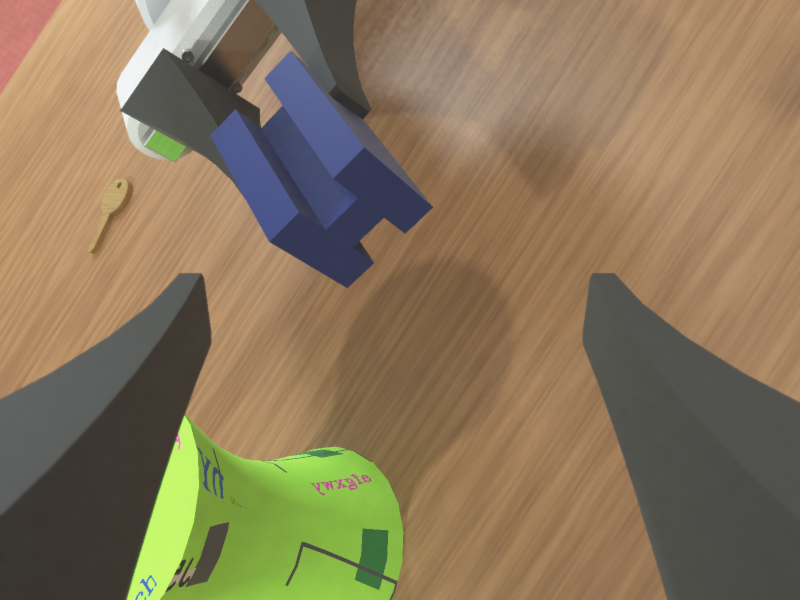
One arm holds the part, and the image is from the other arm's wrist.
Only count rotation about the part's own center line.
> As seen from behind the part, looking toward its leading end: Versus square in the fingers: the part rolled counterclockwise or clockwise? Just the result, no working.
counterclockwise
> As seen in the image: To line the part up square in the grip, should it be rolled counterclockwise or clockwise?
counterclockwise
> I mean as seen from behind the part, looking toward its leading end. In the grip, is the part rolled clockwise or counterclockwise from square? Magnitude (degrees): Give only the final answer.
7.1 degrees counterclockwise
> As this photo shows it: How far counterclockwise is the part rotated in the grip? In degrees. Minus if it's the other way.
-7.1
